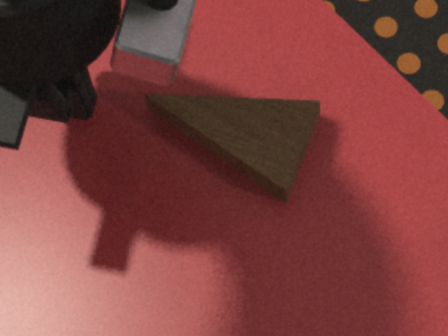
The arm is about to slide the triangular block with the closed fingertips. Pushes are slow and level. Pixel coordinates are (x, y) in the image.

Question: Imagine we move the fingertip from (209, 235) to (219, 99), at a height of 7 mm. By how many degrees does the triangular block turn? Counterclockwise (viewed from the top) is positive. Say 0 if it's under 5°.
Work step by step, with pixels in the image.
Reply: In the image, it goes mostly up.
The center of mass is at (250, 135).
The push's line passes left of the center of mass.
Pushing up, left of the center of mass, turns it clockwise.
Answer: -43
